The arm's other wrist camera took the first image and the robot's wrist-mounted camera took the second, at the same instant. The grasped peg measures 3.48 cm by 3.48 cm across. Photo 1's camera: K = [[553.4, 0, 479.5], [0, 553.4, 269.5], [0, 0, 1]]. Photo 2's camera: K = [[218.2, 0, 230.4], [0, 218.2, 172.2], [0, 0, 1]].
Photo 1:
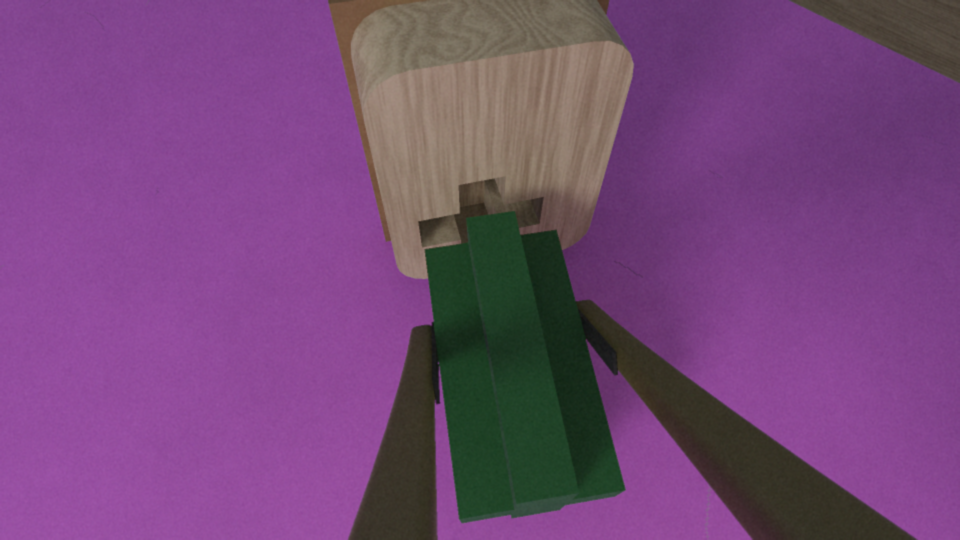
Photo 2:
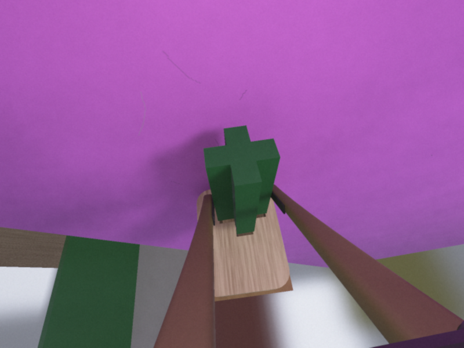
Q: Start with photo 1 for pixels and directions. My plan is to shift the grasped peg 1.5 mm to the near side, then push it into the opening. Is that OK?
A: No. That move goes the wrong way. Tilt the grasped peg's rear end 6° right and 3° to the near side, pivoting on its tip. Twist it 2° clockwise, as seen from its rear end. Shift the grasped peg 1.5 mm to the far side. Then push it straight in.
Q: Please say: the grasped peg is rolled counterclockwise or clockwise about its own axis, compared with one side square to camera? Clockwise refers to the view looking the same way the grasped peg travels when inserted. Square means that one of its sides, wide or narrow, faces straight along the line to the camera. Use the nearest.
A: Clockwise
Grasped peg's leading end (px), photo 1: (491, 250)
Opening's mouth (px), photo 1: (481, 222)
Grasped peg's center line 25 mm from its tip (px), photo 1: (507, 336)
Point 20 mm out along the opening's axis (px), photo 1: (500, 281)
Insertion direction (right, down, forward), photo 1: [-0.24, -0.82, 0.52]
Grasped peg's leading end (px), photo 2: (240, 209)
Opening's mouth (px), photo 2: (241, 212)
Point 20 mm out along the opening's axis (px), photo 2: (239, 202)
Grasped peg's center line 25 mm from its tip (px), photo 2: (240, 192)
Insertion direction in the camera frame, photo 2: [0.12, 0.49, 0.87]
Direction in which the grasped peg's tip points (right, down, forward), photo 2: [0.04, 0.56, 0.83]
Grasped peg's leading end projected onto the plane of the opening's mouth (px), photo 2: (242, 214)
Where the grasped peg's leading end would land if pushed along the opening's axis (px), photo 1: (481, 219)
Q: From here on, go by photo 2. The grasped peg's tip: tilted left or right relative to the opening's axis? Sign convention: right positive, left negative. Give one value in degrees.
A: -5
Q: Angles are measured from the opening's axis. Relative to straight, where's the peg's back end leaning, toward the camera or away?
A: It's leaning away from the camera.
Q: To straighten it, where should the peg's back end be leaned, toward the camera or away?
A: It should be leaned toward the camera.
